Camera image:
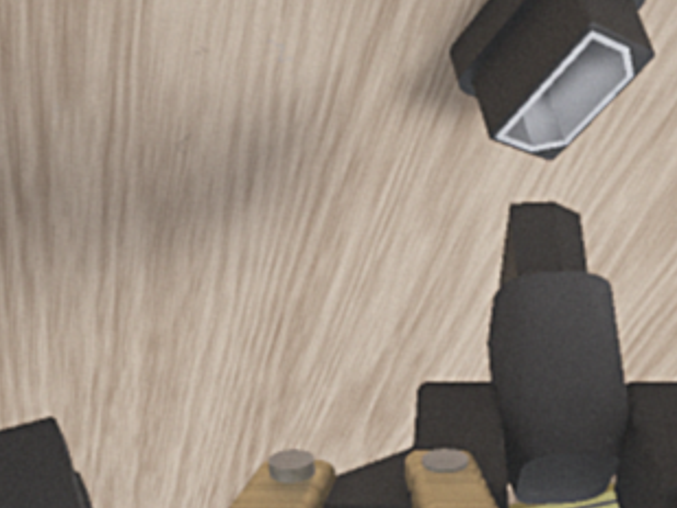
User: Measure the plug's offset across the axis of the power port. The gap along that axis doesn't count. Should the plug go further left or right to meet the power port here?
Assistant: right

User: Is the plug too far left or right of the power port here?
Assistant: left

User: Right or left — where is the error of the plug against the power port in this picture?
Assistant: Left

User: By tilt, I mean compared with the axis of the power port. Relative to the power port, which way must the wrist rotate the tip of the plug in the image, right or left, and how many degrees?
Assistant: Left, 9 degrees

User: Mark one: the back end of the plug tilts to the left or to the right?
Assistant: left

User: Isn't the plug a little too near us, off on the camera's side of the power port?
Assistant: Yes

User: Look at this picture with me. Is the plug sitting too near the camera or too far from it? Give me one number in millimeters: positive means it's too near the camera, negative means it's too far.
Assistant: +5.9 mm

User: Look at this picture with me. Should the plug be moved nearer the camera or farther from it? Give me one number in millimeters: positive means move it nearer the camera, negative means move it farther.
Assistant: -5.9 mm

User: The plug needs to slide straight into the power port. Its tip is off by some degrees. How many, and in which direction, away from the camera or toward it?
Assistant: 3 degrees, toward the camera.

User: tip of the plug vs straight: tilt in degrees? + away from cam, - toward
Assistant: -3°

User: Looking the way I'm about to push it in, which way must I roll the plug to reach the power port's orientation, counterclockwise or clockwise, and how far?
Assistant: Clockwise, 35°.
